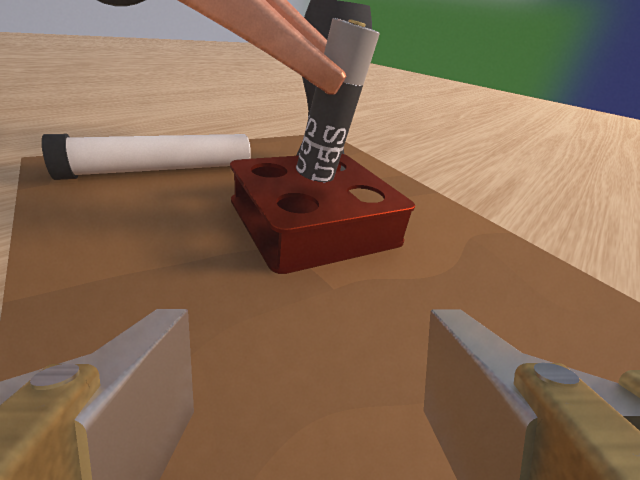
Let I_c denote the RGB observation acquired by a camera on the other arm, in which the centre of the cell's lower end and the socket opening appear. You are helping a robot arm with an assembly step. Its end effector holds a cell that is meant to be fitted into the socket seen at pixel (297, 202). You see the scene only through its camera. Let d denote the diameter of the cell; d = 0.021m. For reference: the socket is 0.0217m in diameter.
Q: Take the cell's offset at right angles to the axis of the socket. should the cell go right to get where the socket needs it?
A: no
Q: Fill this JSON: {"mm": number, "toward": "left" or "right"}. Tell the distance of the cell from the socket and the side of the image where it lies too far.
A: {"mm": 7.3, "toward": "right"}
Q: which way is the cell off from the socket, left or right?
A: right
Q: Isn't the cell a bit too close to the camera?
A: No
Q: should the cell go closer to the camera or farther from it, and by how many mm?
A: closer to the camera, 18.4 mm
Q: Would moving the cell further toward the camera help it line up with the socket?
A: Yes
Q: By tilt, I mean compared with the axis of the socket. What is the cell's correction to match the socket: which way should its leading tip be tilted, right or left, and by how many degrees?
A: Right, 8 degrees
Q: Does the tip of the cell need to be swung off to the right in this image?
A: Yes.
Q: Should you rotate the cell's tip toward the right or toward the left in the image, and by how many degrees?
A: Toward the right, 8°
